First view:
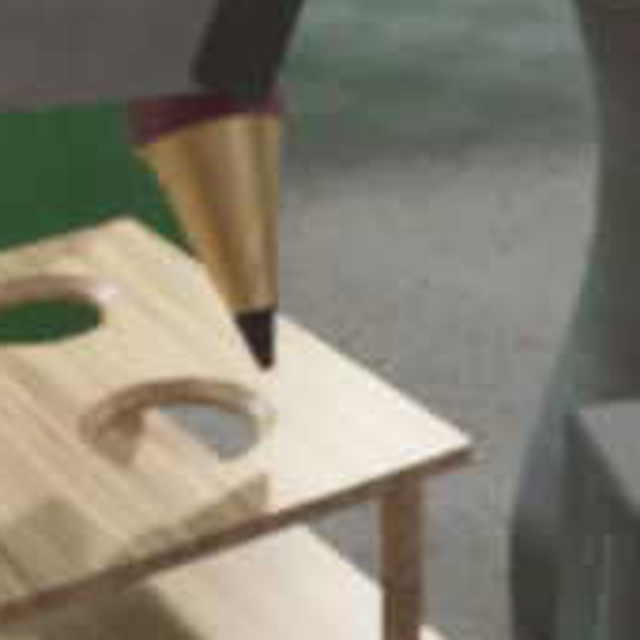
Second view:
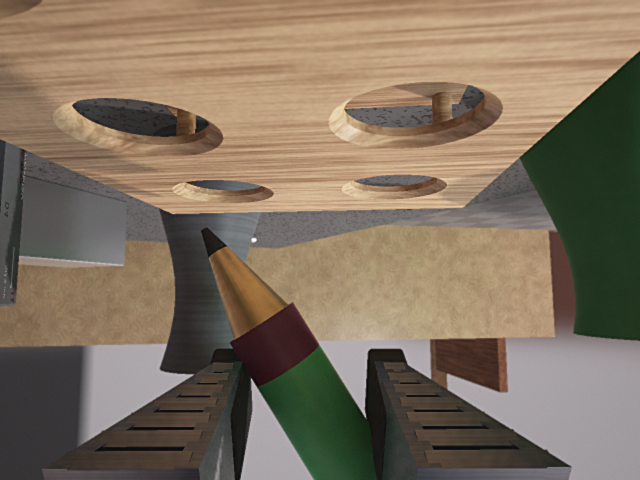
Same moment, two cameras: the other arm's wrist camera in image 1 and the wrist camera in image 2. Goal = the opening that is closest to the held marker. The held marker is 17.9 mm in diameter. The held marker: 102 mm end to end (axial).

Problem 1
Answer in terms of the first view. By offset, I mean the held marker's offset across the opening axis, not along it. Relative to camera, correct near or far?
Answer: Far
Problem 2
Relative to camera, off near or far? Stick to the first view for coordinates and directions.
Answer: Near
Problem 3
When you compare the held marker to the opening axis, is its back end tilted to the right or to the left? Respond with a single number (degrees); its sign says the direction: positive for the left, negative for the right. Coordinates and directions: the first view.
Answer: 9
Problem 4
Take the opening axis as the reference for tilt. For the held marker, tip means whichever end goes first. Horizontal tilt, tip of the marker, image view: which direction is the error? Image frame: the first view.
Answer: Right
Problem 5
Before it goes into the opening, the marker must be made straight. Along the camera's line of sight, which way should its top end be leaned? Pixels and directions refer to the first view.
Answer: Toward the camera
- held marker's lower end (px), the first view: [267, 370]
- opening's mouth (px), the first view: [177, 422]
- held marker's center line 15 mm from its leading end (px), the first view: [236, 238]
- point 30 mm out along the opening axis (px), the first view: [157, 172]
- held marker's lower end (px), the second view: [204, 229]
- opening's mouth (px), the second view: [224, 192]
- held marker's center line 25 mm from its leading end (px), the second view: [258, 316]
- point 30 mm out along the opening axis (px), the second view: [221, 325]
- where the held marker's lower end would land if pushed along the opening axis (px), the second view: [204, 200]
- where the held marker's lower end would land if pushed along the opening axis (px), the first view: [270, 428]
